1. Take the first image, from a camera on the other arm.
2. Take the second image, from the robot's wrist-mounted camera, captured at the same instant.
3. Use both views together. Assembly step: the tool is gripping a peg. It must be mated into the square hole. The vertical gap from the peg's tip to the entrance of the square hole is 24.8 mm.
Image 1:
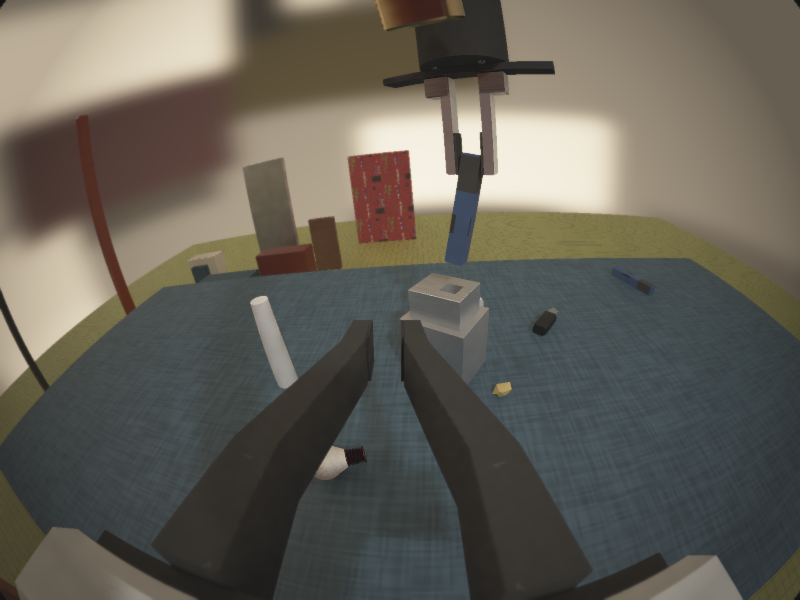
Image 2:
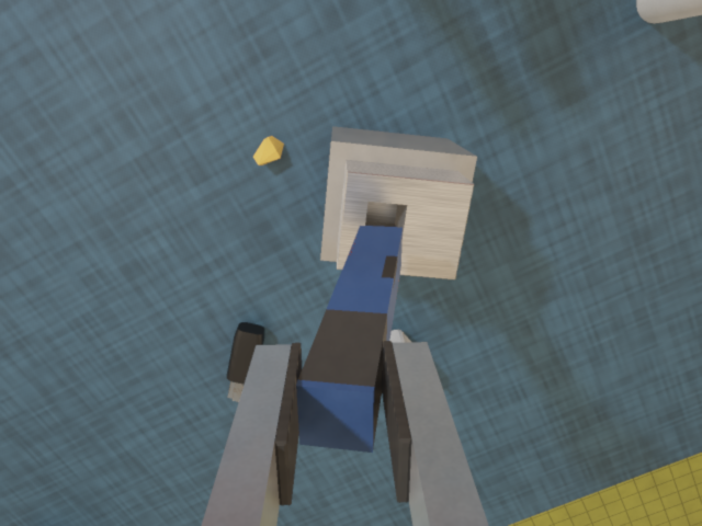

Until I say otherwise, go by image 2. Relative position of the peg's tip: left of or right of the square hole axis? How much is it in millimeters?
Left, 4.0 mm
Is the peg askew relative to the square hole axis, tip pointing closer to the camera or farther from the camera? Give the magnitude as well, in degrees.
Closer, 0.8 deg
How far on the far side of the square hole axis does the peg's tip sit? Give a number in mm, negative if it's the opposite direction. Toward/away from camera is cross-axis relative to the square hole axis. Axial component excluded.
0.3
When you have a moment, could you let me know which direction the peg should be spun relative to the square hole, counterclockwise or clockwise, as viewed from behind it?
Clockwise
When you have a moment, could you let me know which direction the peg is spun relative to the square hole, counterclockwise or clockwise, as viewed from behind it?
Counterclockwise
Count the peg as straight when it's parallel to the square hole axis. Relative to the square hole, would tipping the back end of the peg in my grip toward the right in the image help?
Yes
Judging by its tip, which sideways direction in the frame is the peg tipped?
Right
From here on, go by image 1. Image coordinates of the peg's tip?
(455, 261)
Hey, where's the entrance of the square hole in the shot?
(451, 288)
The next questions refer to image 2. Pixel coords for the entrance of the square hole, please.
(385, 222)
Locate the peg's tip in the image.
(380, 246)
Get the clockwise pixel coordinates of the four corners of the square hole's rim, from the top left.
(368, 201), (407, 205), (401, 242), (363, 238)
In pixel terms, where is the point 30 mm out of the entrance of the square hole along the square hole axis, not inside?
(393, 247)
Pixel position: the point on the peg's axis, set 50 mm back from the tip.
(361, 320)
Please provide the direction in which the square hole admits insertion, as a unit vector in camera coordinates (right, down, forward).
[-0.02, -0.36, 0.93]
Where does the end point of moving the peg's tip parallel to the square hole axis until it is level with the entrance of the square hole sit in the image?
(375, 225)
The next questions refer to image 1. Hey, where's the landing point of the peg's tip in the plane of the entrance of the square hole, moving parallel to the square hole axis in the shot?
(456, 288)
